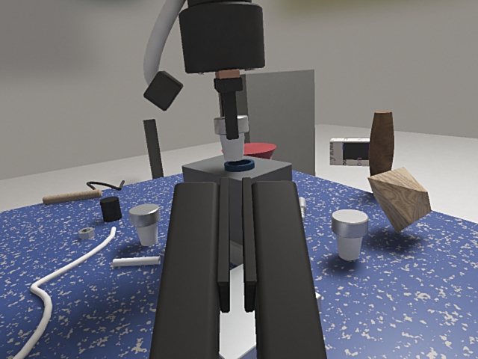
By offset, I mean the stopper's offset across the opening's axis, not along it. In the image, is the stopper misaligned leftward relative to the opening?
Yes

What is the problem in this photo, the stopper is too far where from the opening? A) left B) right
A

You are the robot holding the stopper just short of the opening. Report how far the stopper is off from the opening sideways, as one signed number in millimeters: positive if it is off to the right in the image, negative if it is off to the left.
-4.9 mm
